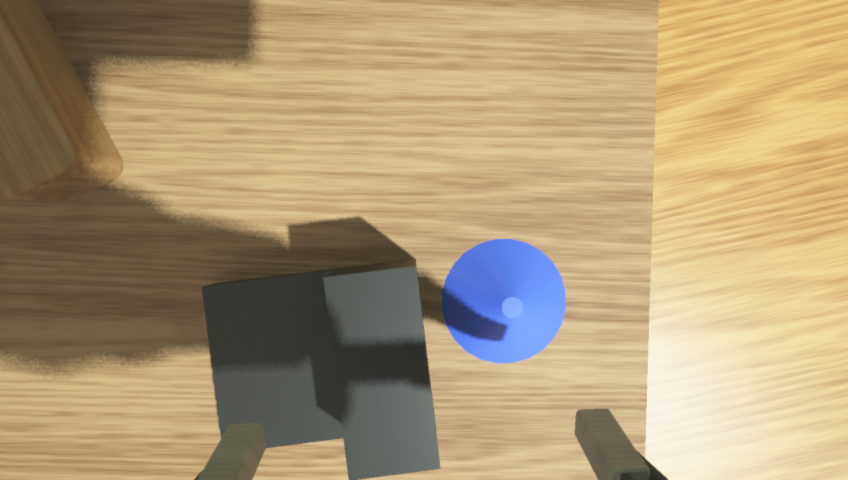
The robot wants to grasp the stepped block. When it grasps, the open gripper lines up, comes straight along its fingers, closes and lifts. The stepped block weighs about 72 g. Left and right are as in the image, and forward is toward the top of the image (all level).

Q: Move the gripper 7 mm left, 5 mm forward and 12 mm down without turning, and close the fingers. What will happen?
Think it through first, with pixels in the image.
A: Open fingertips: (252, 398) and (533, 386)
Their height above the table: 35 mm
Way in: clear.
The fingers overlap it by 3 mm from their tips.
Width at the pads: 25 mm
Once gripped, the pads press on it about 5° from head-on.
Weight: about 72 g
Center of mass: (351, 356)
The pads can hold that.
Answer: It's held firmly, and lifts cleanly.

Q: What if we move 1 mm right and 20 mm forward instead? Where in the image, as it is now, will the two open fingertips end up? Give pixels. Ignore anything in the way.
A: (270, 353) and (580, 341)
